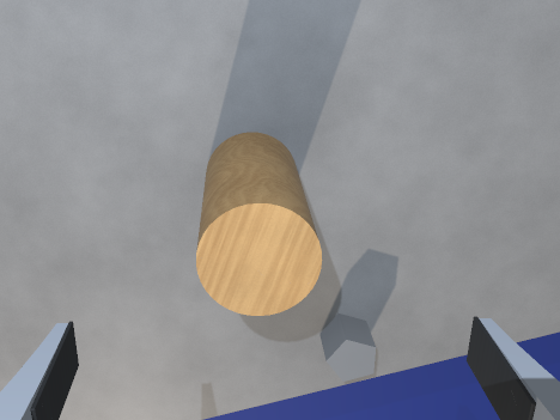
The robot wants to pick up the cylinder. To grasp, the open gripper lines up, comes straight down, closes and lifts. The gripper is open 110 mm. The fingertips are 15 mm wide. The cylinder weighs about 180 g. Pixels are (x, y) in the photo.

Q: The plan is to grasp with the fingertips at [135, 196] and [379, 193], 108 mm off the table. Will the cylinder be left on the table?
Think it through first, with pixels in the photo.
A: Way in: clear.
The fingers overlap it by 11 mm from their tips.
They meet a corner or a slope.
That's too steep for friction to hold.
Answer: Yes
